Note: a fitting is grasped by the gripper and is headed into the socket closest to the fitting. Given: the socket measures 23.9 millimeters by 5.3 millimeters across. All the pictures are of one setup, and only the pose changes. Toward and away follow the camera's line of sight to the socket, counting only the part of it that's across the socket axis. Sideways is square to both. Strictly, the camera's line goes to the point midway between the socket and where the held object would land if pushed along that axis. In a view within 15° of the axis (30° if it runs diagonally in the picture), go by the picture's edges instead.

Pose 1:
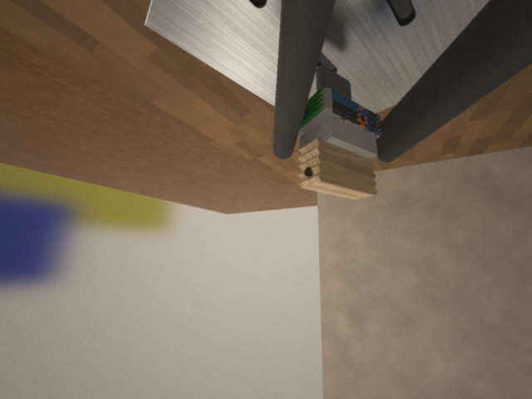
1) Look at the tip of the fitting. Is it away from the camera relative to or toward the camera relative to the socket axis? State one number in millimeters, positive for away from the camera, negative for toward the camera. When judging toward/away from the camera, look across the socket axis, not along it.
-0.6

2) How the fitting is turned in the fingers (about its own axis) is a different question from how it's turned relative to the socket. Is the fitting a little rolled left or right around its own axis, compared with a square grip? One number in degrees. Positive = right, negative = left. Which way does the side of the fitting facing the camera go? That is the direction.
+30

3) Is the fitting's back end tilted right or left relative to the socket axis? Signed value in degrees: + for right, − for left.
0

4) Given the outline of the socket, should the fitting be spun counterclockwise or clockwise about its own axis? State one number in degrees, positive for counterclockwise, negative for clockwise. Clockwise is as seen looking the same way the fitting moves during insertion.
-11

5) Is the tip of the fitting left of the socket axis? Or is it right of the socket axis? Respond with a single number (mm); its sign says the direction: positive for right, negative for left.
+5.7

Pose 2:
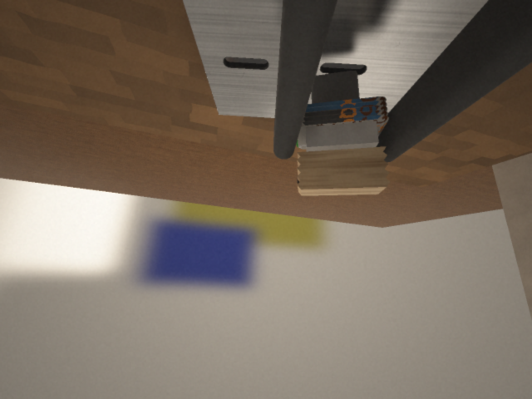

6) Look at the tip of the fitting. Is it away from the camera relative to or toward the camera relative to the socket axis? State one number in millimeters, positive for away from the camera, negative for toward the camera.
-4.4

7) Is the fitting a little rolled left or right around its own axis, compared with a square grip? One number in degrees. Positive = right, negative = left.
-12

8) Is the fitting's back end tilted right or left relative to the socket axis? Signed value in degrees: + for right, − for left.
+1

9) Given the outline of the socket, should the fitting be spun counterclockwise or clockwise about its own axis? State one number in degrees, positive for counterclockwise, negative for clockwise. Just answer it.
-12

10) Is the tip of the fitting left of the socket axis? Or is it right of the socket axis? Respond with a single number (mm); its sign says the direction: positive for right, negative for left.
-4.9

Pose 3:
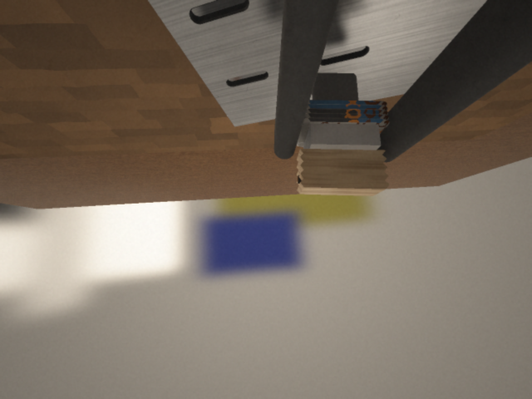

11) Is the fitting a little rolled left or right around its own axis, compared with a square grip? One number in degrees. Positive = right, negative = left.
-1

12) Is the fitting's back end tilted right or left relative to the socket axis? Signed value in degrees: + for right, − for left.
-5

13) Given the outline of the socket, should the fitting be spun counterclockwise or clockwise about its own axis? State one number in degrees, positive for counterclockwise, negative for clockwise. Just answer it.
+11

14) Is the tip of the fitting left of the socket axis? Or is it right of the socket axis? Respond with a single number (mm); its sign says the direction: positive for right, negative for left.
-6.3

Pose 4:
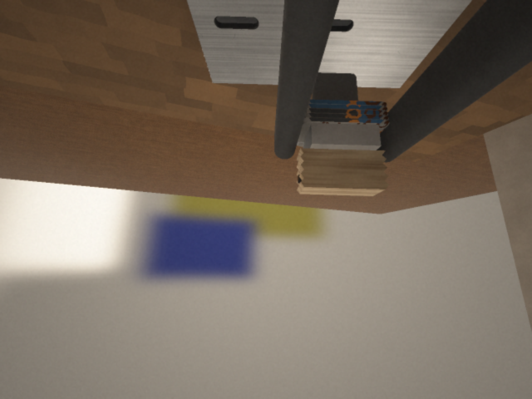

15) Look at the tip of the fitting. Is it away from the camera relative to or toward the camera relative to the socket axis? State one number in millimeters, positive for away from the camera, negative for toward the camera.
0.0

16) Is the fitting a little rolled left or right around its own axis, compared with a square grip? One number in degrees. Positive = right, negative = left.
0

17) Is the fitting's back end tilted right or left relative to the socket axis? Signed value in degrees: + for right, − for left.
0

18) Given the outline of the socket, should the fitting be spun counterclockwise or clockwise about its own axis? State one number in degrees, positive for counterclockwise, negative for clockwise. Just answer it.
0

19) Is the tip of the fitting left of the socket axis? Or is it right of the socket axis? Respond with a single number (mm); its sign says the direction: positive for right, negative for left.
0.0

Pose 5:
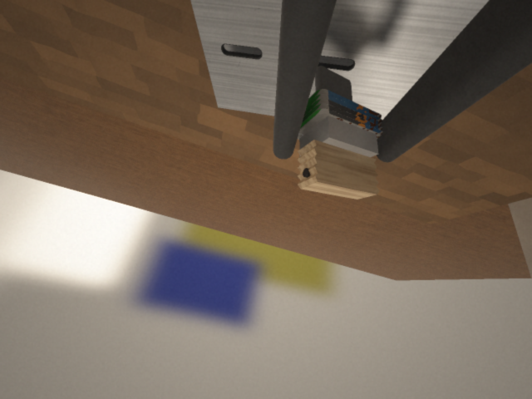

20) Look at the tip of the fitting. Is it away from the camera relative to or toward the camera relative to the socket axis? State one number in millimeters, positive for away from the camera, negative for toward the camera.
-2.5

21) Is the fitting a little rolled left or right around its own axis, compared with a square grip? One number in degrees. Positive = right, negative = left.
+26

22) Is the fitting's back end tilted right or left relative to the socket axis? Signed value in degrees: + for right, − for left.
+8

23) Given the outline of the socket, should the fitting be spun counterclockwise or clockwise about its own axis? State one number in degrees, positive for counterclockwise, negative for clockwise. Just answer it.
+28

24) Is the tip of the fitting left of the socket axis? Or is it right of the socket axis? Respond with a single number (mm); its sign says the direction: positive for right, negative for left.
+1.5
